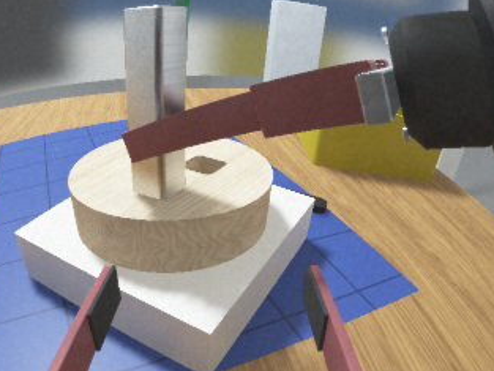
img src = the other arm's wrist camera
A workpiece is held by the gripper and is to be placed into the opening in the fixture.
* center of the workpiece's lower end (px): (159, 188)
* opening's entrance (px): (203, 164)
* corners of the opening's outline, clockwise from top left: (176, 166), (197, 154), (229, 163), (209, 176)
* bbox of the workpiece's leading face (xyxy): [131, 178, 186, 200]
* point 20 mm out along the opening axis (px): (204, 132)
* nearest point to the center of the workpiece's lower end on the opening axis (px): (203, 161)
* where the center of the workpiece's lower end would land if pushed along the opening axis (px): (159, 192)
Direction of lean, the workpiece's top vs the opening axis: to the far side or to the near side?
far side
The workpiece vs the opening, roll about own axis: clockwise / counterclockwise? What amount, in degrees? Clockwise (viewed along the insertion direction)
0°
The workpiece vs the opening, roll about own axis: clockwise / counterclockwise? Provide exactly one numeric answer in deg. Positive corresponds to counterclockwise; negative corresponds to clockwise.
0
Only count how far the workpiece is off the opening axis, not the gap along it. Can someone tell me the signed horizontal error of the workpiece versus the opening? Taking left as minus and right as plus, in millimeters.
-23.3 mm
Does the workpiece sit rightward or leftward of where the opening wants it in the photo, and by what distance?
Leftward, 23.3 mm
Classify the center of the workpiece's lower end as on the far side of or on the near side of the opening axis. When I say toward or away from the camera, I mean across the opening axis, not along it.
near side
